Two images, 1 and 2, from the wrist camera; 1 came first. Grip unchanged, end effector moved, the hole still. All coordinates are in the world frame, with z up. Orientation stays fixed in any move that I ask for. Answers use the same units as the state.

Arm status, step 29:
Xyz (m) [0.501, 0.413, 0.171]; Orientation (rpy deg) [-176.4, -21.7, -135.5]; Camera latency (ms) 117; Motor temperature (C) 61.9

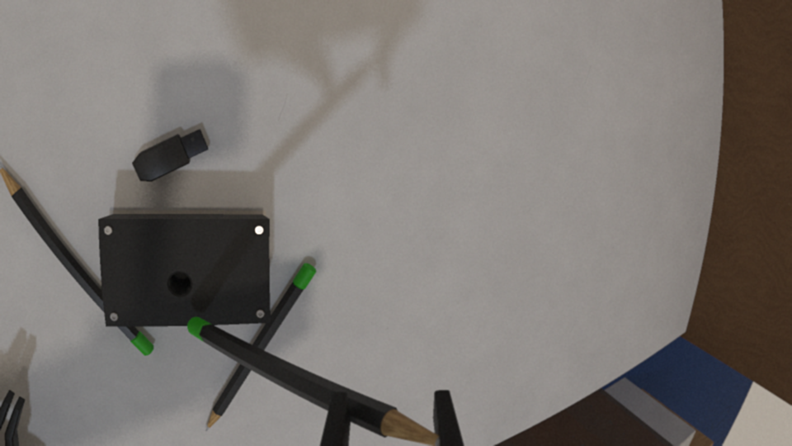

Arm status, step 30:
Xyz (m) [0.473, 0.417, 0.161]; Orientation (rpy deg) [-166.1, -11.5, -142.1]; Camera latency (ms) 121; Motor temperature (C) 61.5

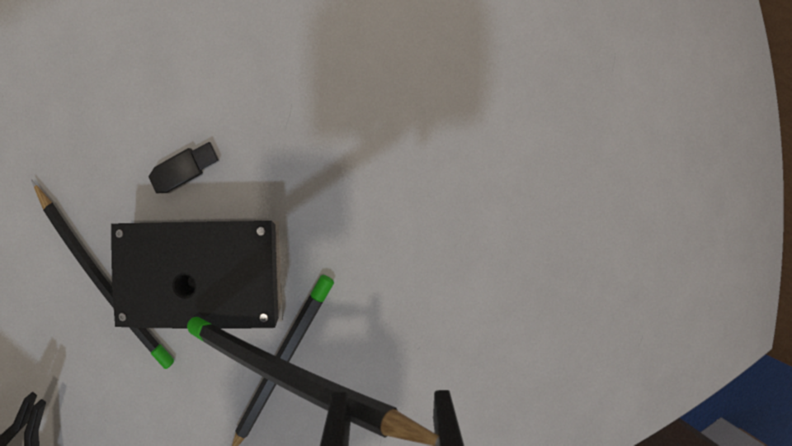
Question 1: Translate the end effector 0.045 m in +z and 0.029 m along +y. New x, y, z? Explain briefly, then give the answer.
Now at [0.473, 0.417, 0.161]
Move by [0.000, 0.029, 0.045]
x: 0.473 + 0.000 = 0.473
y: 0.417 + 0.029 = 0.446
z: 0.161 + 0.045 = 0.206
Answer: [0.473, 0.446, 0.206]
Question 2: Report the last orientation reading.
[-166.1, -11.5, -142.1]
